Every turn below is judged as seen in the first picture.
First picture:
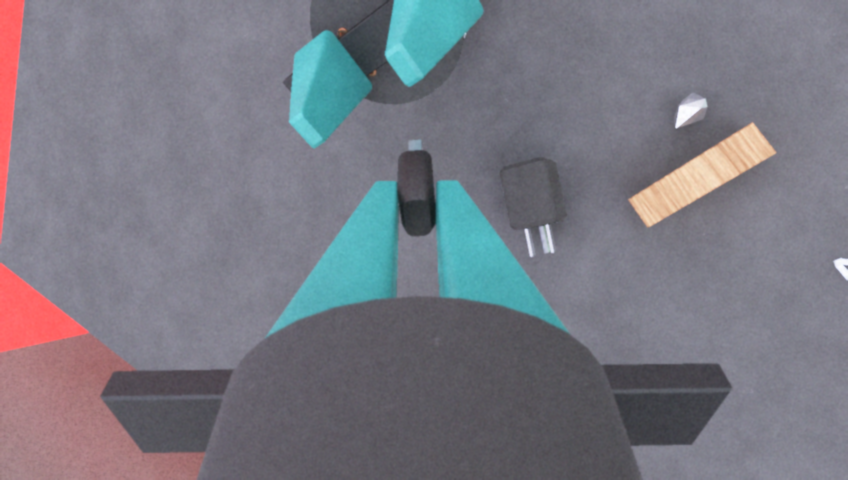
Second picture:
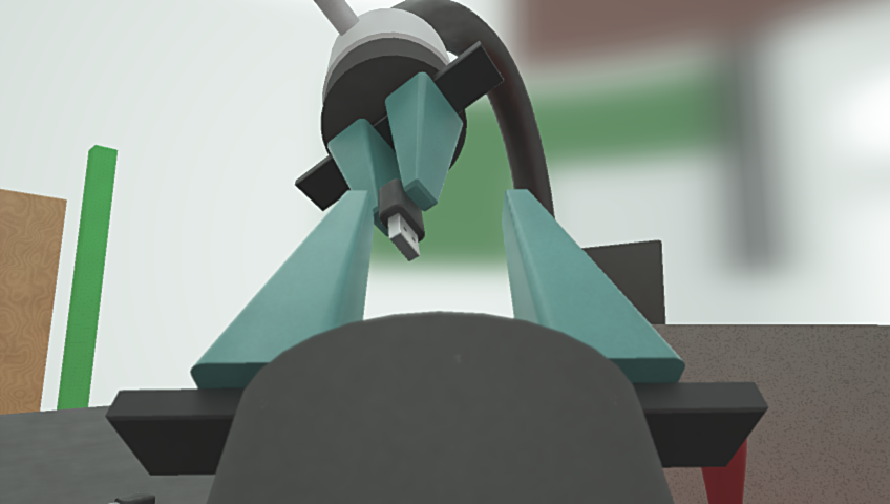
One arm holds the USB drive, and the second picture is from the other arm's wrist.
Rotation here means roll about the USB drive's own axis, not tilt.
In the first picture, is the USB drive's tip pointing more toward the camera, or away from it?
Away
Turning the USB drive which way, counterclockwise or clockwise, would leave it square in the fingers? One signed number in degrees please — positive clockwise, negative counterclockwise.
5
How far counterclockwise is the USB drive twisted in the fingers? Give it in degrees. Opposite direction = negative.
5
